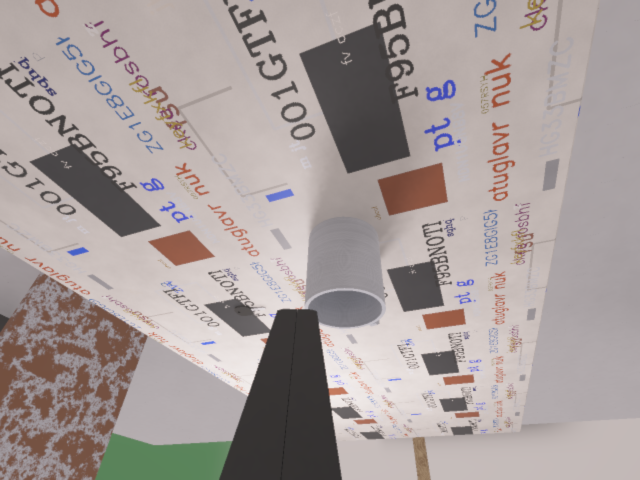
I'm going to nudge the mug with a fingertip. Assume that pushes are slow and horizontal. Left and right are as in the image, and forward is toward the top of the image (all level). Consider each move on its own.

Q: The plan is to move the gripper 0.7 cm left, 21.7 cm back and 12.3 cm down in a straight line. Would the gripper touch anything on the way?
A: Yes

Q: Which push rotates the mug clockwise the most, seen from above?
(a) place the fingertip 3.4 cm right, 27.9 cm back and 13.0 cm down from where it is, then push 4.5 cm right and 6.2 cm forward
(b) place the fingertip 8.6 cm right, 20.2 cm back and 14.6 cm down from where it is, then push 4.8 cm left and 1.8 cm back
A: (b)

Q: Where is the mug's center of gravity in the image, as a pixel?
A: (346, 270)
